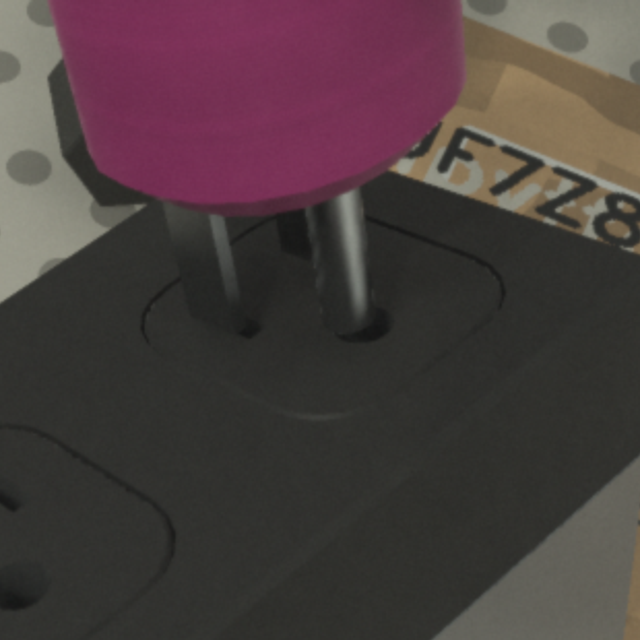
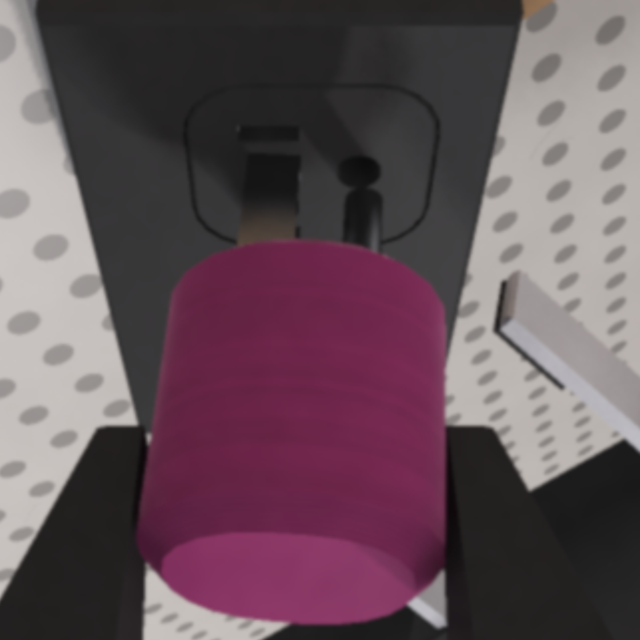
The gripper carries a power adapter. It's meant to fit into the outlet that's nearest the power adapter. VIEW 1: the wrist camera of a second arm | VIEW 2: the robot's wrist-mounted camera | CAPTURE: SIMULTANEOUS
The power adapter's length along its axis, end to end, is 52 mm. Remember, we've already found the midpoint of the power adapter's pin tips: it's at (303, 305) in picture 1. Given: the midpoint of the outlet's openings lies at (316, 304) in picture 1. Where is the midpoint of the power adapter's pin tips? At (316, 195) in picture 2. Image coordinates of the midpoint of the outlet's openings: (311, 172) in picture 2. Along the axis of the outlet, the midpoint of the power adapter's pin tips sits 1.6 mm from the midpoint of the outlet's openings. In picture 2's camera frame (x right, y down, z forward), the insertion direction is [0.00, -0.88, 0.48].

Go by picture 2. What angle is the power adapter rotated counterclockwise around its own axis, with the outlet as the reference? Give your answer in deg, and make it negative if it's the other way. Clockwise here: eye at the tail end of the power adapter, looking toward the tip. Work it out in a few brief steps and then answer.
Across its tip, its midline runs from (251, 191) to (382, 198)
Matched to the outlet, that would run from (251, 191) to (382, 198)
So it's rolled about 0°
Final answer: 0
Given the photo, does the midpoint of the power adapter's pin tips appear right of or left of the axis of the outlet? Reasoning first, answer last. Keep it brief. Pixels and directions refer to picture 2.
Tip at (316, 195), outlet at (311, 172)
Gap along the axis ≈ 1.6 mm
Pushed straight in, it lands at (316, 185)
Its miss has a component of 5.3 px right
Scale that way ≈ 8.07 px/mm
Offset = 5.3 / 8.07 = 0.7 mm
Final answer: right
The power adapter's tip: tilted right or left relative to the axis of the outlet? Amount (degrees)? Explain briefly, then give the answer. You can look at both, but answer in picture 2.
Tip at (316, 195)
50 mm back along its center line: (289, 565)
If it were straight, that would be at (321, 565)
The difference has a component of 32.1 px left
At about 9.77 px/mm, that's 32.1 / 9.77 = 3.3 mm
Its tail end leans asin(3.3 / 50) = 4° that way, so its tip points right
Final answer: right, 4 degrees
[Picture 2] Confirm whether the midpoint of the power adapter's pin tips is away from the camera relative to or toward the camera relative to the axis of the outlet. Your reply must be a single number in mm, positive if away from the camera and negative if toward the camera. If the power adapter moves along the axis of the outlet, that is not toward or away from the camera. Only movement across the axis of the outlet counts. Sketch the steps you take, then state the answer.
Picture 2: tip at (316, 195), outlet at (311, 172)
Picture 1: tip at (303, 305), outlet at (316, 304)
Let g be the gap along the axis, d the offset away from picture 2's camera, and s the offset to the right in picture 2
s ≈ 0.7 mm
In picture 2 it looks 2.8 mm out along the axis: 0.72 g + 0.69 d = 2.8
In picture 1 it looks 0.1 mm out along the axis: 0.81 g - 0.41 d - 0.41 s = 0.1
Solving: g = 1.7 mm, d = 2.3 mm
Final answer: 2.3
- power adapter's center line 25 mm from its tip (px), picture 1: (259, 48)
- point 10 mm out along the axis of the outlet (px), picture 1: (306, 213)
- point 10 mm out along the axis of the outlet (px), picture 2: (311, 235)
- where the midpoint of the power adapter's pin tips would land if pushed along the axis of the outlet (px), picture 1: (304, 319)
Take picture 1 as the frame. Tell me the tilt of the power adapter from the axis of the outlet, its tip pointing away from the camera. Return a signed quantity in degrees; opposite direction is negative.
-3
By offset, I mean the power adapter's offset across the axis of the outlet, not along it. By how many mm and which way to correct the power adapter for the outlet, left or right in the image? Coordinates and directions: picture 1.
1.2 mm right
